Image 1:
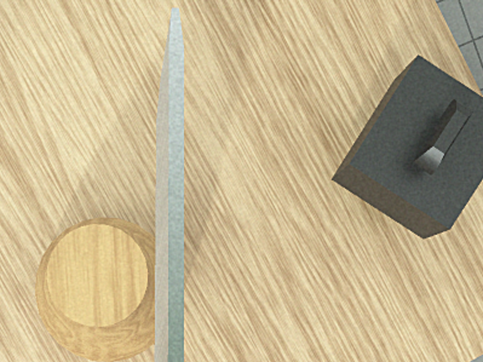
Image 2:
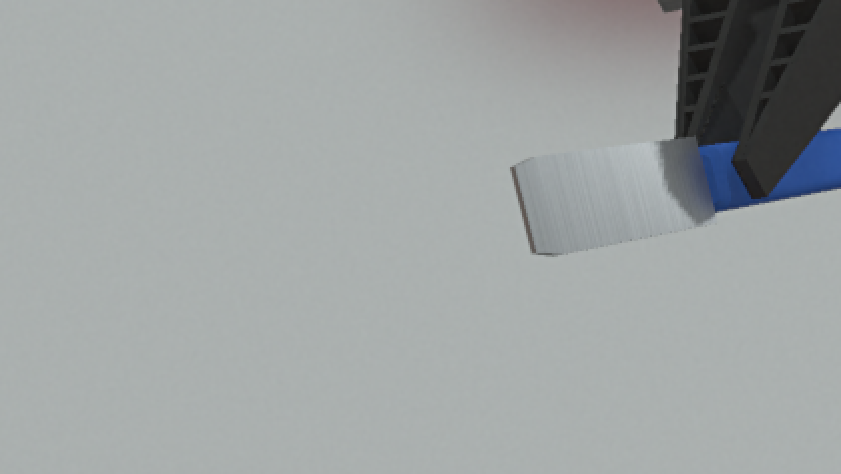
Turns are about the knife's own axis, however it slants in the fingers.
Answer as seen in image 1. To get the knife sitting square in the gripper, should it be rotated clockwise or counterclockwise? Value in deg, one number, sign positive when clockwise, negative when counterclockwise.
-4

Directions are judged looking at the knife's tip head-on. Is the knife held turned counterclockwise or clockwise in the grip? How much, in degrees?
counterclockwise, 4 degrees

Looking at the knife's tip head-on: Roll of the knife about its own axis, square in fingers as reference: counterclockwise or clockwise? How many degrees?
counterclockwise, 4 degrees

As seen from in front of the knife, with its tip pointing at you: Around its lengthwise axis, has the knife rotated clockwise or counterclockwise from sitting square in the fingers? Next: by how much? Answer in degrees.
counterclockwise, 4 degrees
